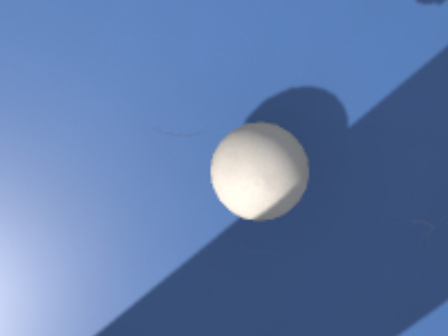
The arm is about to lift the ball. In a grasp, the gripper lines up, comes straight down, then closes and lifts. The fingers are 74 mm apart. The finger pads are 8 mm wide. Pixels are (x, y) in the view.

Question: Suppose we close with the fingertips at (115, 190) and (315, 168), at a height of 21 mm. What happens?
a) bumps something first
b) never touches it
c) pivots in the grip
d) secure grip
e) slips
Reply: d
